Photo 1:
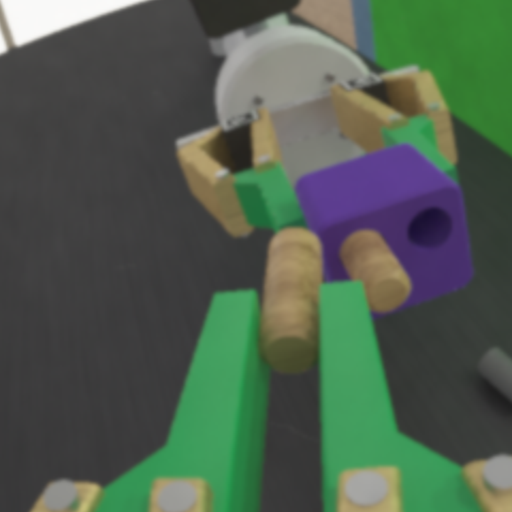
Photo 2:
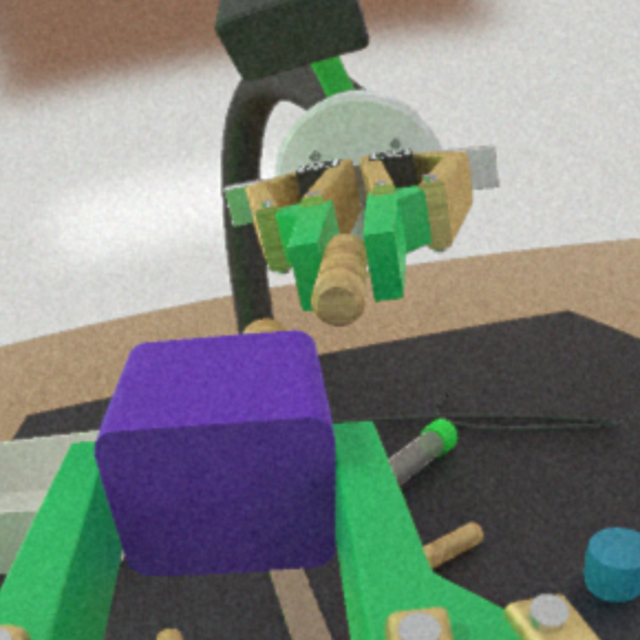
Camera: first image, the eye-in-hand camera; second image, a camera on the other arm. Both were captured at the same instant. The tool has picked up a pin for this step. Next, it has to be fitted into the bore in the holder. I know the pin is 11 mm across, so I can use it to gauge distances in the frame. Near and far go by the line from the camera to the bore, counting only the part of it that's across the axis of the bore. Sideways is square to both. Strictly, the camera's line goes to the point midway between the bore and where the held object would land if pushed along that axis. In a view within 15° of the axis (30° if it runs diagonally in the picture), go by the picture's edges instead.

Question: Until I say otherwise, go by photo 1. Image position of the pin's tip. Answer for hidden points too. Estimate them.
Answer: (295, 247)

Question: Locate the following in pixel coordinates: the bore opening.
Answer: (430, 229)

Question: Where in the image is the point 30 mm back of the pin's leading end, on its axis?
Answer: (291, 334)

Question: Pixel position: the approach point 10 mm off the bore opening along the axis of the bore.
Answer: (446, 248)

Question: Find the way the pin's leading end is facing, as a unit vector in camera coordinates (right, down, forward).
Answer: [-0.04, -0.55, 0.84]

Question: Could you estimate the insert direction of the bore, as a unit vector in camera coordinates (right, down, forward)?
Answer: [-0.24, -0.50, 0.83]

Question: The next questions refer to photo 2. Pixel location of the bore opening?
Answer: (182, 385)

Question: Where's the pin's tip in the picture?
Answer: (337, 305)

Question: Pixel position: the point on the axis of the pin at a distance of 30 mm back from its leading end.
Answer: (346, 258)

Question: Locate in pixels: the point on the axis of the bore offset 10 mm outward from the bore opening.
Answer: (187, 363)

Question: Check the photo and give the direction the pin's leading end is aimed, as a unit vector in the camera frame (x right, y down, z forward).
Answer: [-0.18, 0.56, -0.81]

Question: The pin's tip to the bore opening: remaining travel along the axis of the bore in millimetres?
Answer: 8 mm

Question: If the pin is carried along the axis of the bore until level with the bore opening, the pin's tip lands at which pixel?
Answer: (342, 320)

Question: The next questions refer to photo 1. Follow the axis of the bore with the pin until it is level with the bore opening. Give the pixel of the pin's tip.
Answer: (289, 231)

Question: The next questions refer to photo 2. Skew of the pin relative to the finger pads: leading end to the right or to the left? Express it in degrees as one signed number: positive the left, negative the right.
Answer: 0.0

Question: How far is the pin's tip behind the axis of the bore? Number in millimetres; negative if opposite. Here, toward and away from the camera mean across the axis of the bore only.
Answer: -13

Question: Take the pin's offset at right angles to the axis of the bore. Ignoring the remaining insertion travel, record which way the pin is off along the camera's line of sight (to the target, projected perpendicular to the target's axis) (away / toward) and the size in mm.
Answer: Toward, 13 mm

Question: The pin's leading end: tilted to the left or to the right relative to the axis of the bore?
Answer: Left

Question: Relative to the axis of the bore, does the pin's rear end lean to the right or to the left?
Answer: Right

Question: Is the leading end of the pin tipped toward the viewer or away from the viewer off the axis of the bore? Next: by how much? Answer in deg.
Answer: Away, 1.5°

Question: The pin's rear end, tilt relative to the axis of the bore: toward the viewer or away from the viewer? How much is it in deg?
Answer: Toward, 1.5°

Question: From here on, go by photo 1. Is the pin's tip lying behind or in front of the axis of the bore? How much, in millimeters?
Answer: In front, 20 mm

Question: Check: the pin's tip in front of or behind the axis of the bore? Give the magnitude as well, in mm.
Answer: In front, 20 mm
